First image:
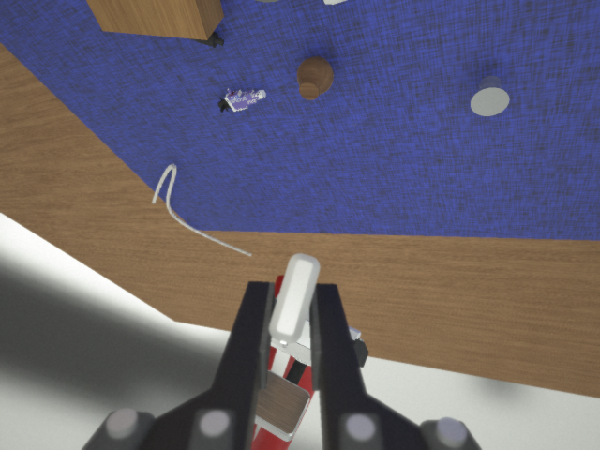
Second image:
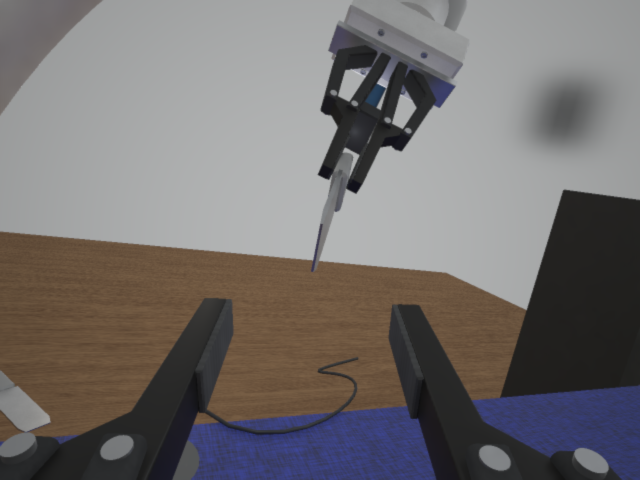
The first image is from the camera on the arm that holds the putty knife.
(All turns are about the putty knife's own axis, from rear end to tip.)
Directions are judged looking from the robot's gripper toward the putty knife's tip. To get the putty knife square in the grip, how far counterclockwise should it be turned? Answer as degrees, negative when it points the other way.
14.7

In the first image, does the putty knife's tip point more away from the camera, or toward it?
Away
